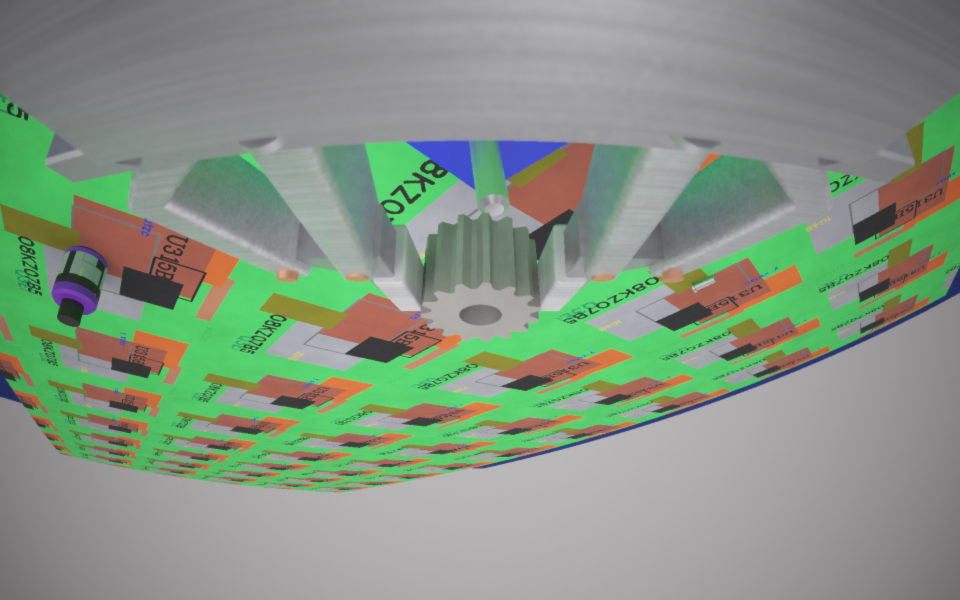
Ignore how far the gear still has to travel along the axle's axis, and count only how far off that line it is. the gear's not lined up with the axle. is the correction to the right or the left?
to the right
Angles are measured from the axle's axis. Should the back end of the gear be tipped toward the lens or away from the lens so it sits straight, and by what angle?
Away from the lens, 4°
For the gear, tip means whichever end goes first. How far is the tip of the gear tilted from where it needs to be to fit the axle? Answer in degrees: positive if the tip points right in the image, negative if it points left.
+5°
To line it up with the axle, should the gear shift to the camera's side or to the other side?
the camera's side
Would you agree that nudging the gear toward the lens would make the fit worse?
No
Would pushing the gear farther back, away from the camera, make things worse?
Yes
